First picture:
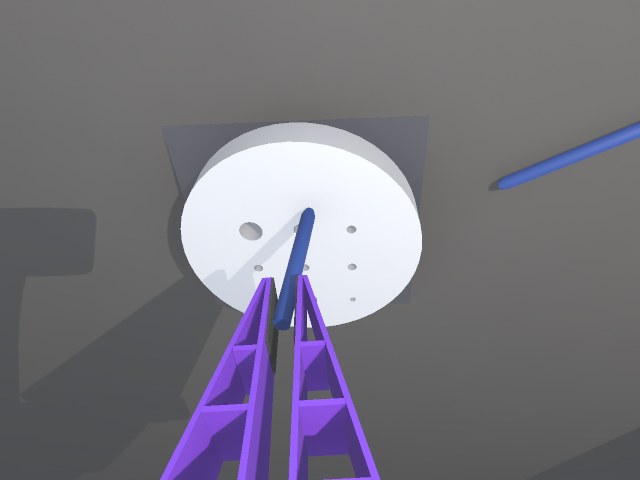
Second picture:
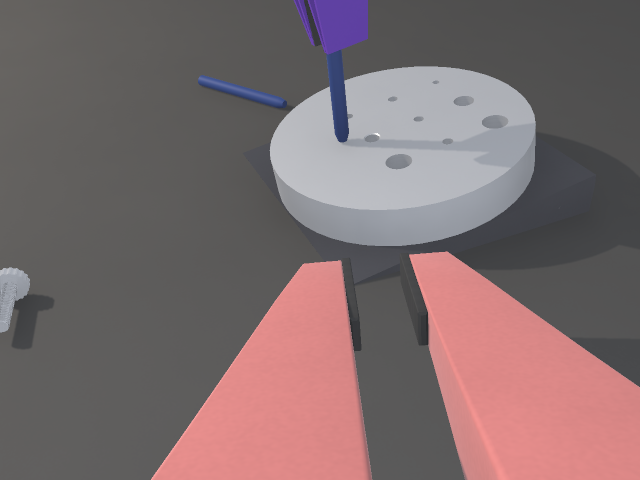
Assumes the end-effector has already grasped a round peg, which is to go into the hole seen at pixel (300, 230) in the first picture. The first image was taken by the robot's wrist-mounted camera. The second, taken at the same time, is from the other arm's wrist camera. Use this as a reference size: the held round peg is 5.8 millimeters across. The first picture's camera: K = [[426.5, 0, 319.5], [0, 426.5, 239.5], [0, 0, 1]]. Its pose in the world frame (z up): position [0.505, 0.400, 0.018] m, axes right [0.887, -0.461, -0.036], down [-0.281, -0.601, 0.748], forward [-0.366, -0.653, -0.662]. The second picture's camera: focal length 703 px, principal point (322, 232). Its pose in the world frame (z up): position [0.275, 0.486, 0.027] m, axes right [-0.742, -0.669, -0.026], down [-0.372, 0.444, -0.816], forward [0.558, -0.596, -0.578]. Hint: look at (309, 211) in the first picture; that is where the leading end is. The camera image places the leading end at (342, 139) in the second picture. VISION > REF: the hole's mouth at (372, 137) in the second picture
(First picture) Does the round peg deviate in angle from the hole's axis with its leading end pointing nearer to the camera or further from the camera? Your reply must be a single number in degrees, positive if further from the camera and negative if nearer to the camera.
-3
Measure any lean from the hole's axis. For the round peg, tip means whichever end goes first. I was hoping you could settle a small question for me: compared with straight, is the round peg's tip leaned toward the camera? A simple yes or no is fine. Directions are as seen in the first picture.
Yes
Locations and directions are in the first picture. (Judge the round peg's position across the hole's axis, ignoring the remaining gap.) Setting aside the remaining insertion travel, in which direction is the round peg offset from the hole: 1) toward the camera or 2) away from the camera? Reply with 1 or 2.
1
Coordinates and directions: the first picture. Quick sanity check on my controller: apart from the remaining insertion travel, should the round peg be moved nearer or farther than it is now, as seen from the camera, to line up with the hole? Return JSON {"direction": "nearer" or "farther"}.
{"direction": "farther"}
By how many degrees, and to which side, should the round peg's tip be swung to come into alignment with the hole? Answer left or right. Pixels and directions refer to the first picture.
5 degrees, left
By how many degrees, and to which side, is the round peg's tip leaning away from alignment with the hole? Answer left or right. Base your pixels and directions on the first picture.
5 degrees, right
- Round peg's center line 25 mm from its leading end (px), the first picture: (299, 252)
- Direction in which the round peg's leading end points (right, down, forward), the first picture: [0.13, -0.66, 0.74]
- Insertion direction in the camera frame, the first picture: [0.05, -0.64, 0.77]
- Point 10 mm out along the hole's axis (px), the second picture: (368, 116)
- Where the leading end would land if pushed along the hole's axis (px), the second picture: (343, 142)
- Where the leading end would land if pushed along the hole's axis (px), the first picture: (309, 209)
